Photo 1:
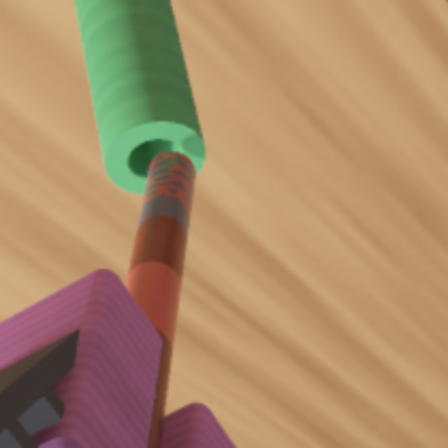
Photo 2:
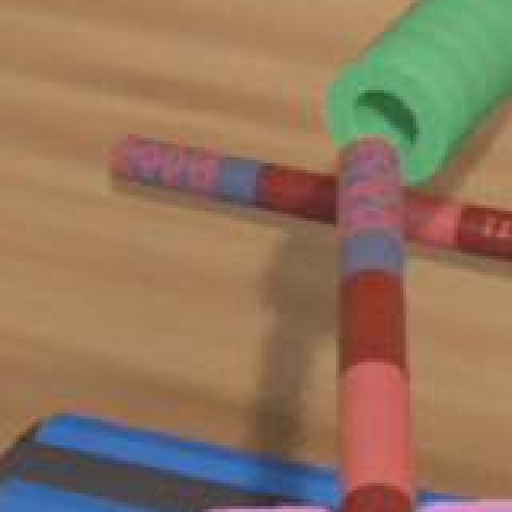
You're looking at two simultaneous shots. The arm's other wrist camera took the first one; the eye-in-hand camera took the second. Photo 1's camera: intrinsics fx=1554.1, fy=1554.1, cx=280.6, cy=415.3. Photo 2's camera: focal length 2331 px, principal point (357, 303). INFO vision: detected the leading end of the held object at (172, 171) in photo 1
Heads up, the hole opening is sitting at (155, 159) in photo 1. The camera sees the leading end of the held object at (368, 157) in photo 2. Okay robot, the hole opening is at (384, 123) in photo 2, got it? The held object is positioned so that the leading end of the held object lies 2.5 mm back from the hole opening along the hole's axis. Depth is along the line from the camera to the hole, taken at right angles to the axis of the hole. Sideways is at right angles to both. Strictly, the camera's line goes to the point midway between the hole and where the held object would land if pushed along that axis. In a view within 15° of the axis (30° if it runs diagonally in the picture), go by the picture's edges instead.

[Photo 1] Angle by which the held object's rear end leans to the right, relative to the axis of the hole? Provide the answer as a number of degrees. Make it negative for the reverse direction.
-8
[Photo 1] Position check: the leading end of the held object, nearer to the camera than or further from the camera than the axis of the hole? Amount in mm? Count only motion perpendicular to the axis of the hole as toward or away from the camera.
0.5 mm nearer
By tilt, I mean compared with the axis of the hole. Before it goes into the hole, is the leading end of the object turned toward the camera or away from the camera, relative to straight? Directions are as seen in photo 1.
away
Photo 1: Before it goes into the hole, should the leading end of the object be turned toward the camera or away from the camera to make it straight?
toward
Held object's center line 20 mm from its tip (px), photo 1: (158, 255)
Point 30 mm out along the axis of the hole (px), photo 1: (207, 408)
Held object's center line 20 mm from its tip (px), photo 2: (372, 327)
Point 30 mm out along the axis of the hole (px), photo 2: (167, 339)
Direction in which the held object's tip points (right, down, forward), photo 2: [-0.01, -0.61, 0.80]
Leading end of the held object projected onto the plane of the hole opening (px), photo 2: (384, 141)
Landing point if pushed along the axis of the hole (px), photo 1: (168, 152)
